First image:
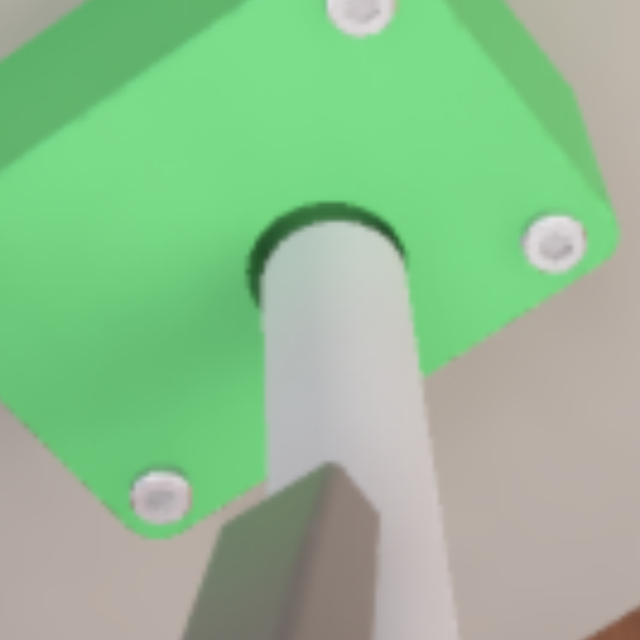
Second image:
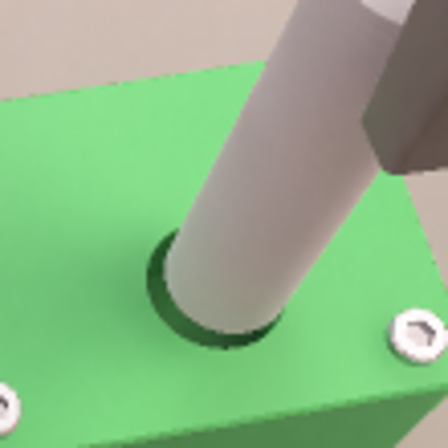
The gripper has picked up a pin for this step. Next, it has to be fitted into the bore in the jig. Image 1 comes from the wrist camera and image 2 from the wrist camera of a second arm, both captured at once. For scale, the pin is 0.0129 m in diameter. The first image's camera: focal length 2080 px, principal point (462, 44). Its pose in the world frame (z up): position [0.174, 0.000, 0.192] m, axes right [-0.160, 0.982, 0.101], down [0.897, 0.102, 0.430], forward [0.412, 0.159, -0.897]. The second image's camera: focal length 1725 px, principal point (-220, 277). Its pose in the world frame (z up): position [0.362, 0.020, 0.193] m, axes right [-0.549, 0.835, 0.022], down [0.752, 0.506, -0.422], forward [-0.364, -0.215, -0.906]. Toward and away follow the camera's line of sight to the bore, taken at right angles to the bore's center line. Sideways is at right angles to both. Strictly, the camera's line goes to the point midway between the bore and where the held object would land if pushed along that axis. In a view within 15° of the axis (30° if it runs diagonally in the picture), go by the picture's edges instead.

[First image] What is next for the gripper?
It's lined up and straight, so slide it straight in.
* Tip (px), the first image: (334, 283)
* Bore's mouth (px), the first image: (327, 272)
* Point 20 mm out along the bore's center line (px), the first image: (337, 400)
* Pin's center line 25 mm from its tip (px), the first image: (348, 453)
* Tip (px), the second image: (227, 276)
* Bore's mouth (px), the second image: (216, 284)
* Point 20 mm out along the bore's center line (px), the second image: (270, 195)
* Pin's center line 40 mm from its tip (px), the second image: (352, 69)
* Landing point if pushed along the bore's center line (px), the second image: (221, 285)
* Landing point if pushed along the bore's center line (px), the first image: (333, 270)
